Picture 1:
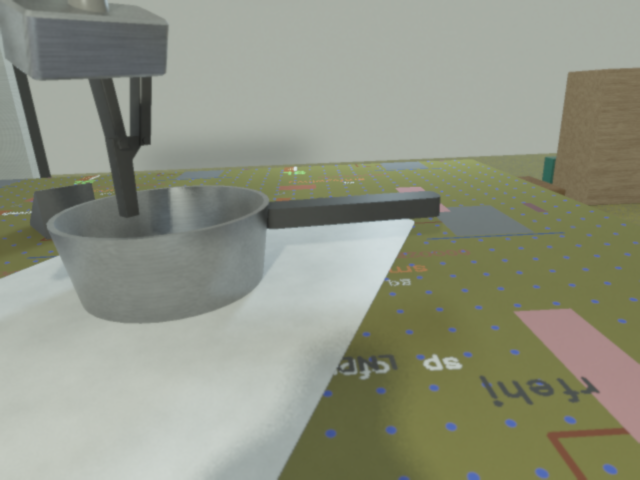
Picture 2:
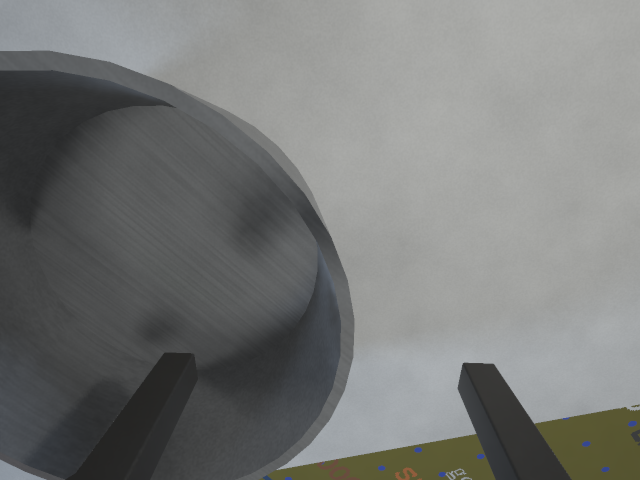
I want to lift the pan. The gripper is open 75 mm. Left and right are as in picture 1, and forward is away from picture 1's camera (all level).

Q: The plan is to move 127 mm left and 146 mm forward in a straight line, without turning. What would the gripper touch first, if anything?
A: The pan
